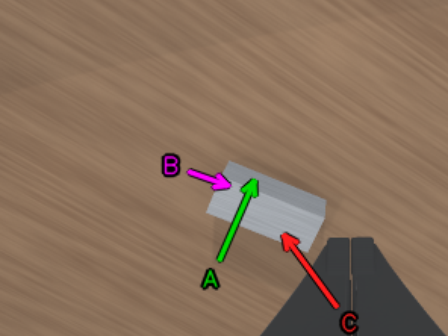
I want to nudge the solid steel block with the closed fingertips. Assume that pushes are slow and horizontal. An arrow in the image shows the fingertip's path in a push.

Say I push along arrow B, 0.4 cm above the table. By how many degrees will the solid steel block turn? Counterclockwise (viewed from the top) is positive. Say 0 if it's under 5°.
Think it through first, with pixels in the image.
The push goes from (189, 172) to (227, 185).
In the image, it goes mostly right.
The center of mass is at (268, 206). Projected to the push's height, it's at (269, 201).
The push's line passes through the center of mass.
Pushing right, through the center of mass, slides it with almost no turn.
Answer: 0
